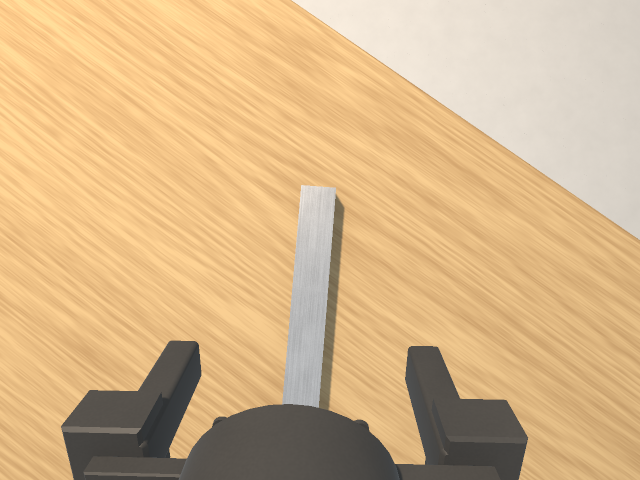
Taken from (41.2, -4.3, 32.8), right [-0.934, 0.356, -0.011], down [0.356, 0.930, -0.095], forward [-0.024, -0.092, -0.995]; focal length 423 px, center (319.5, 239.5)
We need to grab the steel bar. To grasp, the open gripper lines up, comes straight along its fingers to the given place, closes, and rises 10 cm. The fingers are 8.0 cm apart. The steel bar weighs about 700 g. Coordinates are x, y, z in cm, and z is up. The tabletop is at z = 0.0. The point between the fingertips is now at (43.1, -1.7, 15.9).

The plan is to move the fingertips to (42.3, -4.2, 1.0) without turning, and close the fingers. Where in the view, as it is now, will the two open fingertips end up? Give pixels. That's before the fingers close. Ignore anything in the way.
(256, 286) and (364, 288)

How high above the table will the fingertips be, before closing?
1.0 cm

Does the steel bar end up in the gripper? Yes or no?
Yes
